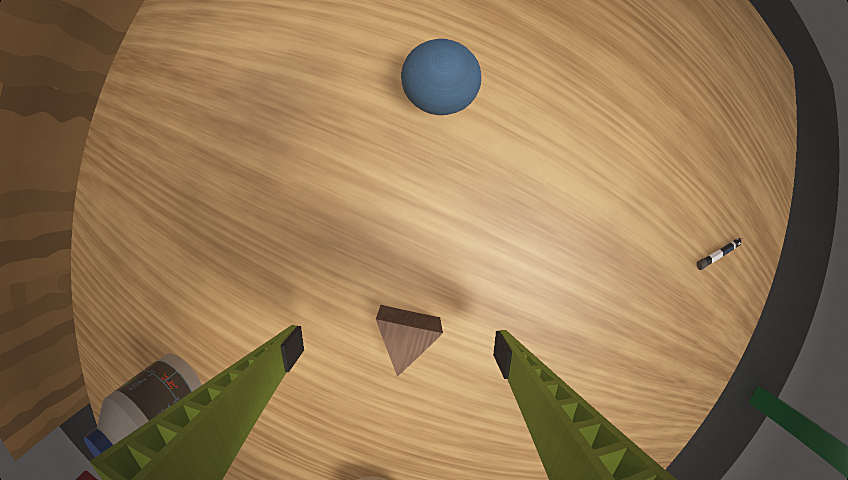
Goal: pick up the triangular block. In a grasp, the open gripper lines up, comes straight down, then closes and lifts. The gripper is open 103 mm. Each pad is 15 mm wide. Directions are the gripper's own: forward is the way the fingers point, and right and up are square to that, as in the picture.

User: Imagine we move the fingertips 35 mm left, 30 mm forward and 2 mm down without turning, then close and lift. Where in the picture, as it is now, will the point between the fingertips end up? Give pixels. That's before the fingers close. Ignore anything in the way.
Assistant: [344, 323]

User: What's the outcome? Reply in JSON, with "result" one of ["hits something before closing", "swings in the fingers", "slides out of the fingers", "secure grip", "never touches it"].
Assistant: {"result": "hits something before closing"}

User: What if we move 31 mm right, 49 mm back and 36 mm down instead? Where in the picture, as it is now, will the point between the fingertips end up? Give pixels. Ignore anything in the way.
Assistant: [463, 460]

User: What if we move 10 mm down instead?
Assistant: [397, 360]

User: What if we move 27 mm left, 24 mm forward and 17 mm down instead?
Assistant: [356, 348]

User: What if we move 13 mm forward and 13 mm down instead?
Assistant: [398, 354]

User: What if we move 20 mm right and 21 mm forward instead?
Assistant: [433, 328]

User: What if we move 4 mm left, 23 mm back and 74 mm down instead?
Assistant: [391, 469]
